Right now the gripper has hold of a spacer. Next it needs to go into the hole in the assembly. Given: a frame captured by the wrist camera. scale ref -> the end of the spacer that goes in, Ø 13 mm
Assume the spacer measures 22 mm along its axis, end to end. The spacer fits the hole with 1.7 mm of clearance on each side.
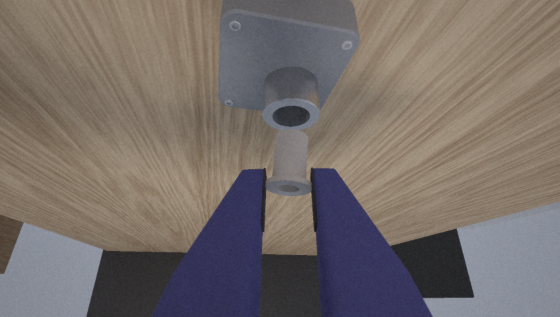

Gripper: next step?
Tilt the spacer's back end 4.4 degrees right, pivoting on its tip. Move the spacer 2.8 mm away from the camera. Then guide it straight in.
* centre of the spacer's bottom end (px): [291, 137]
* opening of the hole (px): [291, 116]
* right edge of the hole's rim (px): [310, 116]
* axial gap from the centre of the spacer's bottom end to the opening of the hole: 11.9 mm
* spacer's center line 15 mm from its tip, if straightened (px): [292, 171]
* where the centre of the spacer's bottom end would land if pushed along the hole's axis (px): [291, 113]
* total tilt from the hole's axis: 4.5 degrees
